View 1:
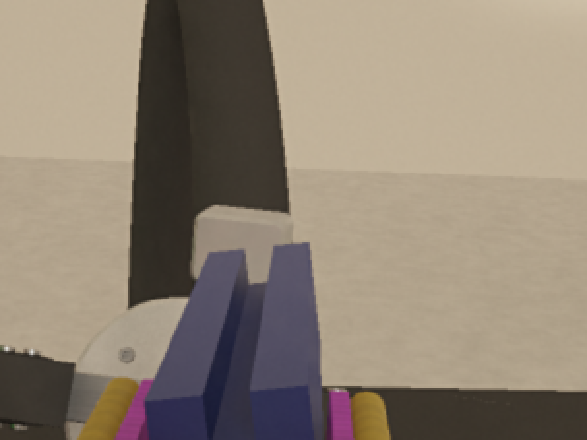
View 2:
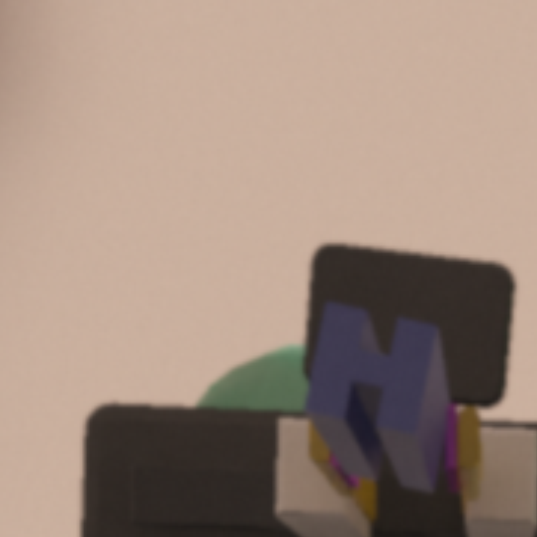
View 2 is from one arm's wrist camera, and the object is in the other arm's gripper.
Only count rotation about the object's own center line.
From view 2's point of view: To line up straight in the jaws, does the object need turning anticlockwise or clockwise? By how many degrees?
anticlockwise, 10 deg
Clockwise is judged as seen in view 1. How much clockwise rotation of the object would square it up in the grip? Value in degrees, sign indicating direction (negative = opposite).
10
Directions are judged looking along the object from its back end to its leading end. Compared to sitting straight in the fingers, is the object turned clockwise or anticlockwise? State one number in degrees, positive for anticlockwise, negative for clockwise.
10
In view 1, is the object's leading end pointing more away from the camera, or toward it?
away
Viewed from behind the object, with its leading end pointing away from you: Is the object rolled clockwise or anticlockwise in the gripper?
anticlockwise
